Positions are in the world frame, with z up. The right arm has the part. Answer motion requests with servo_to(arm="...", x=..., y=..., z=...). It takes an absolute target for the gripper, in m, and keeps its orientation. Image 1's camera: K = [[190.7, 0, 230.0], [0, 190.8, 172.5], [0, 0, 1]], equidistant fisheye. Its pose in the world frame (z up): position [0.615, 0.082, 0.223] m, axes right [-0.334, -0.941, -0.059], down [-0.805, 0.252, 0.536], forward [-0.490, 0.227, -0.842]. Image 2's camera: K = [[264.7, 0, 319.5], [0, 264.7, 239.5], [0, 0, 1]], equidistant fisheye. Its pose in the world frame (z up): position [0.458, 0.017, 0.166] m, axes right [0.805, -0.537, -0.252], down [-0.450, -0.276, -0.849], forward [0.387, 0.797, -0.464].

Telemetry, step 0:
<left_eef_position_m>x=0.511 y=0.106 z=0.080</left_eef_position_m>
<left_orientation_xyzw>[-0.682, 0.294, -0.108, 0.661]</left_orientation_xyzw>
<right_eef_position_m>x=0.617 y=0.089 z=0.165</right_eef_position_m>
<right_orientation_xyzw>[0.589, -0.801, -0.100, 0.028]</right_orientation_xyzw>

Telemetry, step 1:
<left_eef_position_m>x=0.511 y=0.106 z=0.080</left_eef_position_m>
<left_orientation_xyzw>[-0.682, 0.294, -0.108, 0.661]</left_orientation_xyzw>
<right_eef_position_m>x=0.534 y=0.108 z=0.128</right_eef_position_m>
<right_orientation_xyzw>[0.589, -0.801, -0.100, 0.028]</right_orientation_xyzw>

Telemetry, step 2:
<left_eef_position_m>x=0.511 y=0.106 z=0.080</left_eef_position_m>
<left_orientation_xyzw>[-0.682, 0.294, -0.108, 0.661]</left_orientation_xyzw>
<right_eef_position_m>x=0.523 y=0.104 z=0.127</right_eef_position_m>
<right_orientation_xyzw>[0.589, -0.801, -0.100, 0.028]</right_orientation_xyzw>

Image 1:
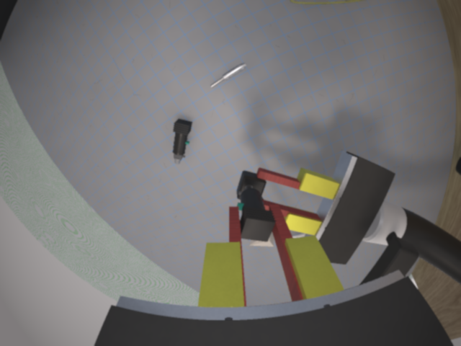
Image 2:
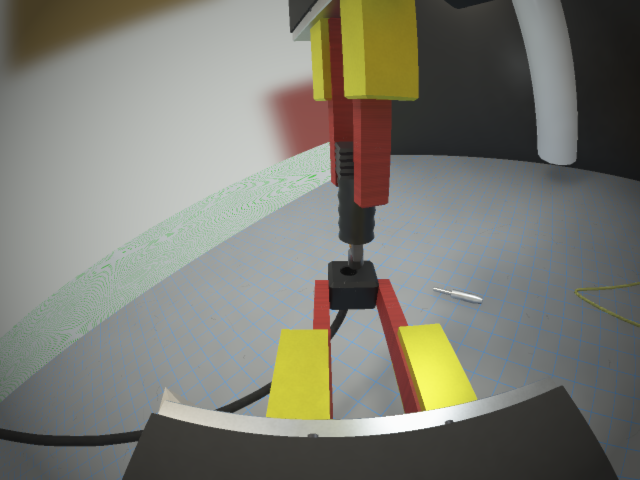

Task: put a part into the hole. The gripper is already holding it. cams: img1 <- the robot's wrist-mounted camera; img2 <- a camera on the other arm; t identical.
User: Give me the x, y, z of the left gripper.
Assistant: x=0.511 y=0.106 z=0.080
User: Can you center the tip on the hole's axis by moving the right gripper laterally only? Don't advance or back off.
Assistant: servo_to(arm="right", x=0.518, y=0.103, z=0.128)
